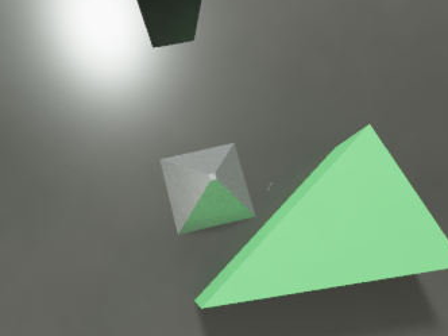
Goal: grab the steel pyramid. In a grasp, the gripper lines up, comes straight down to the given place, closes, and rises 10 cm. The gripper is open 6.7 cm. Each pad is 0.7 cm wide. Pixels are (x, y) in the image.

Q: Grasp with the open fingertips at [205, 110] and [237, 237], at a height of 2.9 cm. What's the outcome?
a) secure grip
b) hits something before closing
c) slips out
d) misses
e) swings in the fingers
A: d
